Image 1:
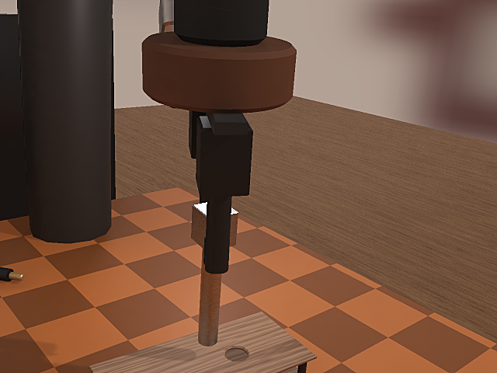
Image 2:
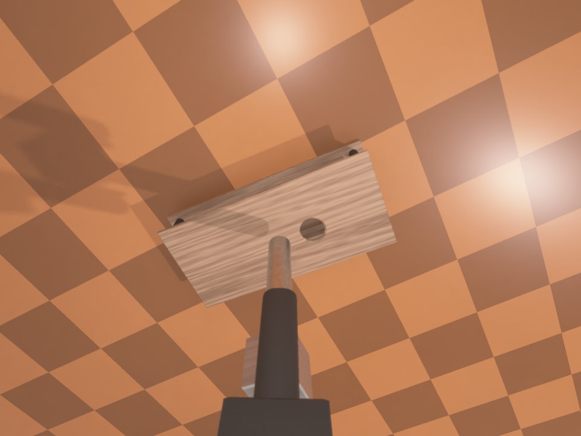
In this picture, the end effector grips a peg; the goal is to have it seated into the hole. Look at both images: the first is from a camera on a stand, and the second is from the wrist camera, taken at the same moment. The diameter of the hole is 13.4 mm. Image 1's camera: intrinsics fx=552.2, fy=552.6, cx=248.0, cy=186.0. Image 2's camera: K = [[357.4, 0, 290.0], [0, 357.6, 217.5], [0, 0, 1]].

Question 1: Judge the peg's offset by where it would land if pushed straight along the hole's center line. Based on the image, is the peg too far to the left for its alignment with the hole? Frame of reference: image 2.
Yes
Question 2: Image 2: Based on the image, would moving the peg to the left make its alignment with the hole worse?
Yes
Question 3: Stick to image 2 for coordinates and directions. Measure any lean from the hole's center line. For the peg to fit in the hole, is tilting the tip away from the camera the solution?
Yes
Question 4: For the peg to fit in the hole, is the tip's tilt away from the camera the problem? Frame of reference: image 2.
No
